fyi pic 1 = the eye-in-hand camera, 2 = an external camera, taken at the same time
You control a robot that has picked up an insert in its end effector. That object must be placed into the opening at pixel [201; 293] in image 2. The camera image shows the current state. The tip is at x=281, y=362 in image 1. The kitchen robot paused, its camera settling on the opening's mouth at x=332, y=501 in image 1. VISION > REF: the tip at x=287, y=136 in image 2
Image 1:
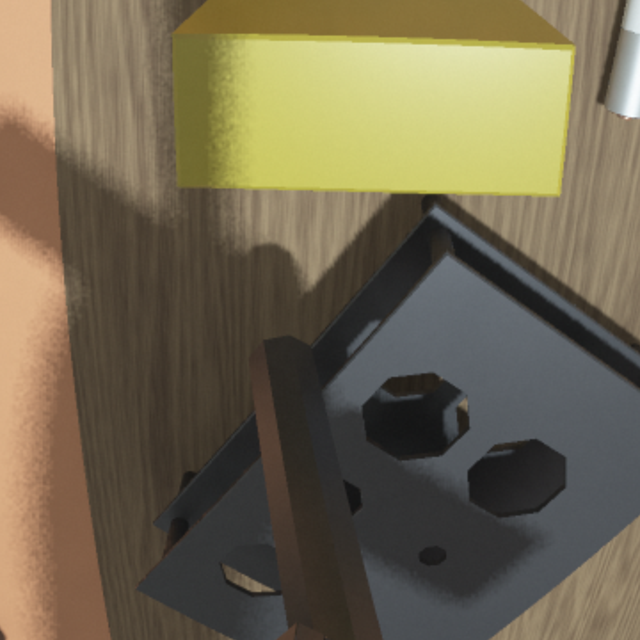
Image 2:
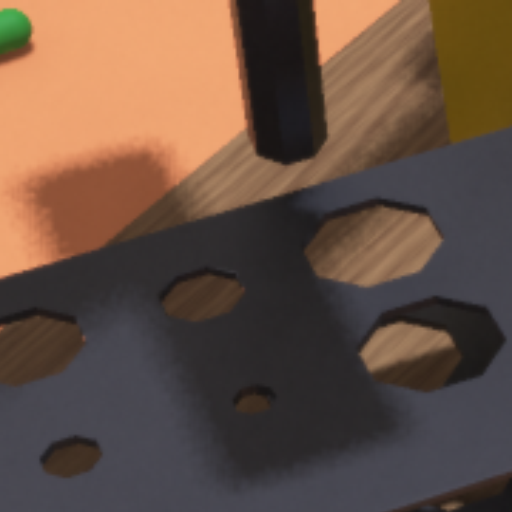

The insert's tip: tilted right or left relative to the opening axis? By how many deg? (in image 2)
3 degrees left
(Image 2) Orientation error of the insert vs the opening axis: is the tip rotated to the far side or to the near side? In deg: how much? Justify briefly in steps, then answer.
Tip at x=287, y=136
20 mm back along its center line: x=276, y=45
If it were straight, that would be at x=265, y=31
The difference has a component of 13.5 px to the near side
At about 3.45 px/mm, that's 13.5 / 3.45 = 3.9 mm
Its tail end leans asin(3.9 / 20) = 11° that way, so its tip points to the far side
=> 11 degrees to the far side
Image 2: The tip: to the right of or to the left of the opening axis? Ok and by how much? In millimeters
19.4 mm right
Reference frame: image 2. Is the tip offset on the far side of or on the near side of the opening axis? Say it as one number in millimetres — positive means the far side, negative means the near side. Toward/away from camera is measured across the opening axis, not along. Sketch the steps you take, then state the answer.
Image 2: tip at x=287, y=136, opening at x=201, y=293
Image 1: tip at x=281, y=362, opening at x=332, y=501
Let g be the gap along the axis, d the offset away from image 2's camera, and s the offset to the right in image 2
s ≈ 19.4 mm
In image 2 it looks 22.0 mm out along the axis: 0.8 g + 0.6 d - 0.02 s = 22.0
In image 1 it looks -26.7 mm out along the axis: 0.66 g - 0.53 d - 0.54 s = -26.7
Solving: g = 2.6 mm, d = 33.8 mm
=> 33.8
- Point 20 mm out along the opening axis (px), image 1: x=330, y=565
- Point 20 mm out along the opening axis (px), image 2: x=174, y=188
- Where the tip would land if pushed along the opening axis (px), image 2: x=290, y=148
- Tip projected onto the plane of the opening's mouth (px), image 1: x=282, y=355
